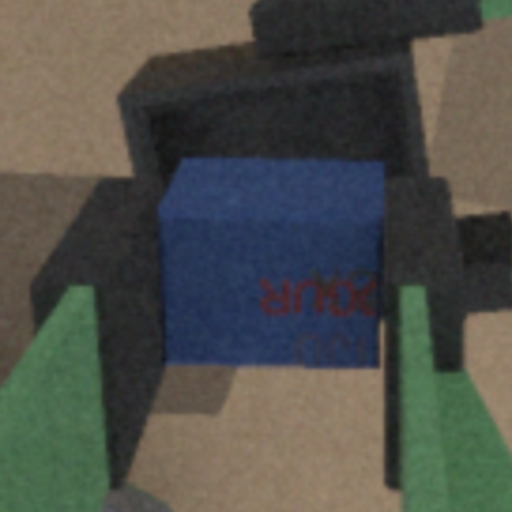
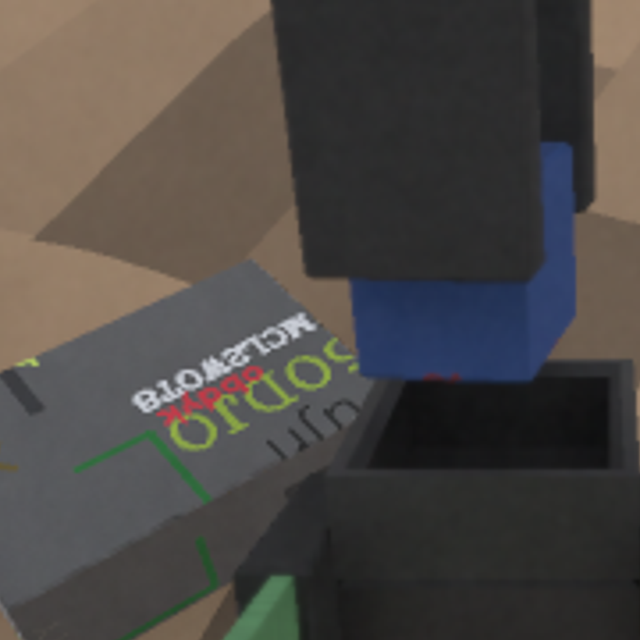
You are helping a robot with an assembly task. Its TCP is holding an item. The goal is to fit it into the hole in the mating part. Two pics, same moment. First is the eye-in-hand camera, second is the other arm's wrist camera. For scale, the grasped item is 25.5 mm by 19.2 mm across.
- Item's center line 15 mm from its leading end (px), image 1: (274, 272)
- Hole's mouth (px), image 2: (498, 409)
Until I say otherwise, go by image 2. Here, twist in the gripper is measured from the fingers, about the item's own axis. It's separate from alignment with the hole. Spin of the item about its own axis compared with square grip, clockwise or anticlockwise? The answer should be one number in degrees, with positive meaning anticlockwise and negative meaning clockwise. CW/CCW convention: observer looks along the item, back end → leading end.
-1
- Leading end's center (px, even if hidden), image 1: (283, 228)
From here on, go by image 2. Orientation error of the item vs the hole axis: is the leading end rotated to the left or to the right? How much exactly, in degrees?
Right, 1 degree
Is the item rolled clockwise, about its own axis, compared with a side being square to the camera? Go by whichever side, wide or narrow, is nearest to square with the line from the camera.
Yes
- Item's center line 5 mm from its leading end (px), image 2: (473, 305)
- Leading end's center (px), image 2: (475, 347)
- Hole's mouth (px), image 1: (283, 193)
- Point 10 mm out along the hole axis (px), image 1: (278, 217)
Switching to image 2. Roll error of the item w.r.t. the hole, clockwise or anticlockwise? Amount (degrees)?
Clockwise, 10 degrees
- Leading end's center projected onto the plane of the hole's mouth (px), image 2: (478, 410)
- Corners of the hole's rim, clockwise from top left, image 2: (407, 365), (609, 365), (610, 463), (361, 463)
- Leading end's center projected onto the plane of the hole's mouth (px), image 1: (288, 208)
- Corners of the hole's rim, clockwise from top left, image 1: (145, 116), (390, 80), (418, 268), (183, 299)
